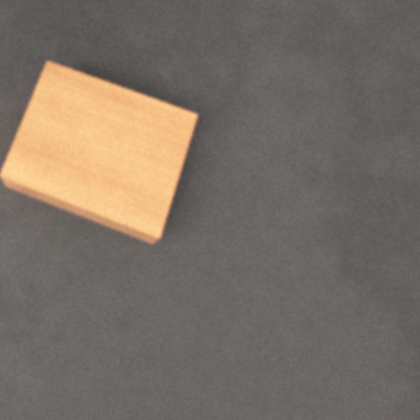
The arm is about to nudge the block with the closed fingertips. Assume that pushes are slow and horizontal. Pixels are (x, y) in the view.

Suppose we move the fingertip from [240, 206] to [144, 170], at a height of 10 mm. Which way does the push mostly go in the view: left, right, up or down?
left

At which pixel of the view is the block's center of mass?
[99, 151]

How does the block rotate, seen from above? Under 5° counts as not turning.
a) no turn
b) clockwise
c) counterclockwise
a
